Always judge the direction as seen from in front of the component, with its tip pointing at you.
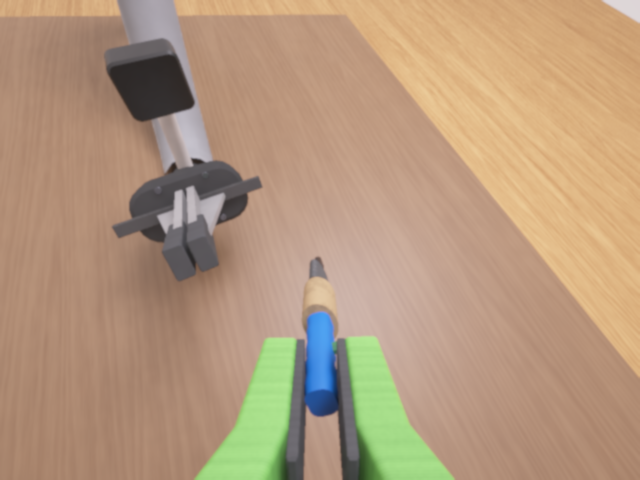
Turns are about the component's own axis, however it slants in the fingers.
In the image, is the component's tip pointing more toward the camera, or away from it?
Away

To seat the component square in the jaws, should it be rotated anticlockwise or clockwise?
Anticlockwise
